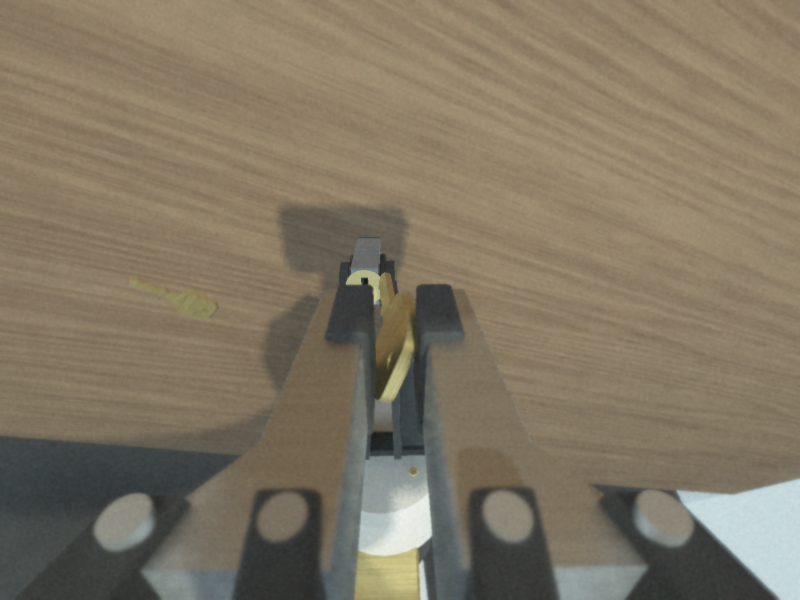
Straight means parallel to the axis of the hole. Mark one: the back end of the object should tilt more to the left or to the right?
left
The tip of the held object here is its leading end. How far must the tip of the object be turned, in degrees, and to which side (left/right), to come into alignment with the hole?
5 degrees, right
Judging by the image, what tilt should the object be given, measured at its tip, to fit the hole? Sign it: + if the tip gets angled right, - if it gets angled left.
5°
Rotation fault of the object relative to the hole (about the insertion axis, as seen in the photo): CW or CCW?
CW
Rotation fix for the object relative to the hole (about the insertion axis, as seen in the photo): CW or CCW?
CCW
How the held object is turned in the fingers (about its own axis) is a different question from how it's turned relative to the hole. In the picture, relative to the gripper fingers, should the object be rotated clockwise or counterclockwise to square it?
It should be rotated counterclockwise.
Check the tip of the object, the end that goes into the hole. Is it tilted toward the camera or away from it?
Away from it
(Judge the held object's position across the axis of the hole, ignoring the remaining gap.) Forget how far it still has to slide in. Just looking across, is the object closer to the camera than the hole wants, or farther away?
closer
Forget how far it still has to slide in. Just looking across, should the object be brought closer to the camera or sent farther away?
farther away
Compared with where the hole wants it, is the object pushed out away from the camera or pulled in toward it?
Pulled in
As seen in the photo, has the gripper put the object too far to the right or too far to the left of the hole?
It has put it too far to the right.
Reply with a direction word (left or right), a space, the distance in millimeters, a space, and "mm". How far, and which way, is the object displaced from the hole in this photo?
right 5.6 mm
